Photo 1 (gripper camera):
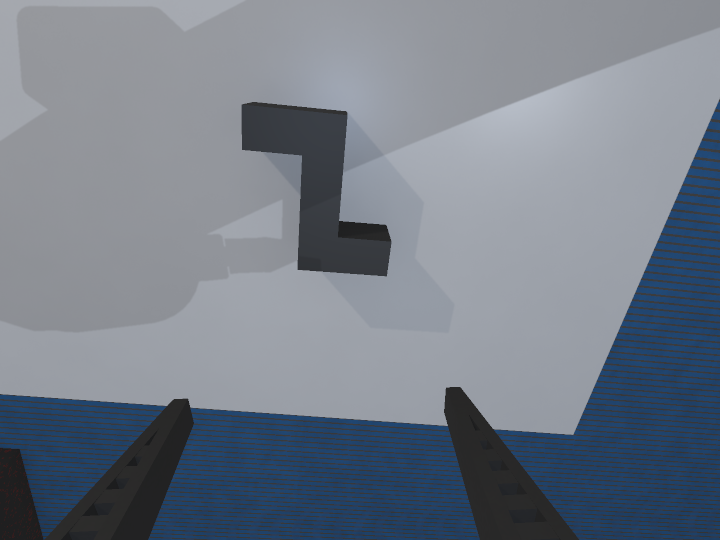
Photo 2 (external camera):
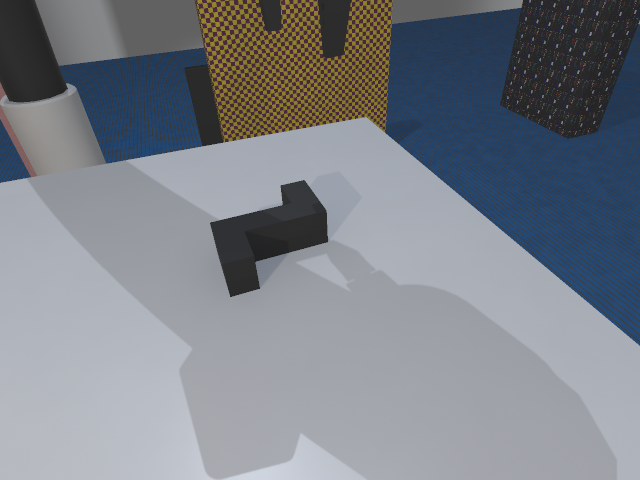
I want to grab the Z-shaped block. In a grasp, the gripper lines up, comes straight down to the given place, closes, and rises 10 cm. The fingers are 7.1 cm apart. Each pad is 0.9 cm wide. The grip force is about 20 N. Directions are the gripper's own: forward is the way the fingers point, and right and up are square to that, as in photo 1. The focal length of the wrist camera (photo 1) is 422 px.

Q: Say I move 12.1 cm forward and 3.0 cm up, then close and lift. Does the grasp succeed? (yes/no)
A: yes
